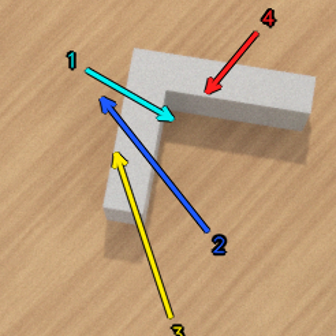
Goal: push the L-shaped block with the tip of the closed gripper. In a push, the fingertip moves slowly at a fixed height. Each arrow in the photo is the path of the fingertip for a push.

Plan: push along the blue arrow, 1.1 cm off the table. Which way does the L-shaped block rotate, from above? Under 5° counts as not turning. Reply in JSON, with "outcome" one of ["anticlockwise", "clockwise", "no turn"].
{"outcome": "clockwise"}
